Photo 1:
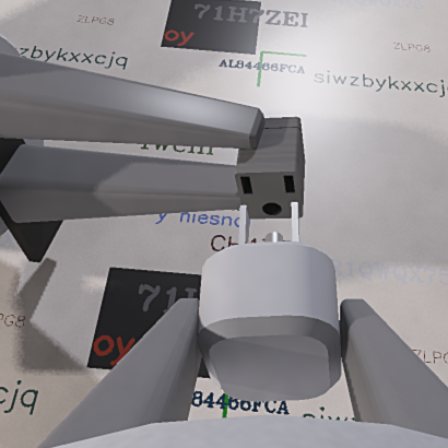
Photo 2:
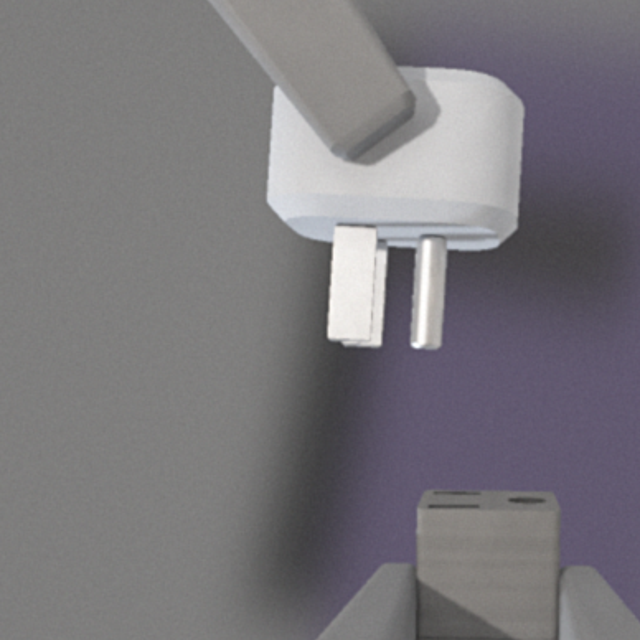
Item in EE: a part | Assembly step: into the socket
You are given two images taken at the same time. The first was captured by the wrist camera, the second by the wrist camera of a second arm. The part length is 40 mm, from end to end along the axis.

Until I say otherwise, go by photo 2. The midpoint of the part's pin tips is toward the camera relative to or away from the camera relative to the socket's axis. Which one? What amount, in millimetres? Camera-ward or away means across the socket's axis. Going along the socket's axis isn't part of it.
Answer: away, 4.8 mm
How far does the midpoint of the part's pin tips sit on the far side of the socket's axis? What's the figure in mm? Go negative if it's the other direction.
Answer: 4.8
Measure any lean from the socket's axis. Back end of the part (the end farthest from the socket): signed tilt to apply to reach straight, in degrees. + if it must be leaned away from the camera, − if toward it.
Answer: -3°
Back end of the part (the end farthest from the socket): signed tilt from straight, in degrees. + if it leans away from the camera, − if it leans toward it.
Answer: 3°
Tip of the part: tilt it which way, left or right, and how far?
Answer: 3° to the right
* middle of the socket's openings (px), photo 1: (269, 196)
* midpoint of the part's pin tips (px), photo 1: (271, 222)
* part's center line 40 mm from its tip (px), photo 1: (272, 370)
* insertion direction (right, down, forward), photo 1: [0.07, -0.73, 0.68]
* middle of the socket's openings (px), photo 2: (488, 499)
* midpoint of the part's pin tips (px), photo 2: (388, 345)
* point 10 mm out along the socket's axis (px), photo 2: (489, 435)
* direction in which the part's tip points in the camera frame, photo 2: [-0.06, 1.00, -0.02]
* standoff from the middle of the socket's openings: 23.5 mm
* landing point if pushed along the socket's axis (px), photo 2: (387, 494)
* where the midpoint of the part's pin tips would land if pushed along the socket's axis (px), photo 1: (277, 157)
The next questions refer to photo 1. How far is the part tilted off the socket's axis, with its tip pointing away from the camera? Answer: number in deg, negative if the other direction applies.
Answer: -2
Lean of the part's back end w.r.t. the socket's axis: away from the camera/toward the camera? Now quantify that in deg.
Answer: away, 2 degrees
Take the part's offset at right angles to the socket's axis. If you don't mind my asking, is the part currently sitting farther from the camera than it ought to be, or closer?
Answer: closer
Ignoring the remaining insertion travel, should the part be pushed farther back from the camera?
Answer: Yes.
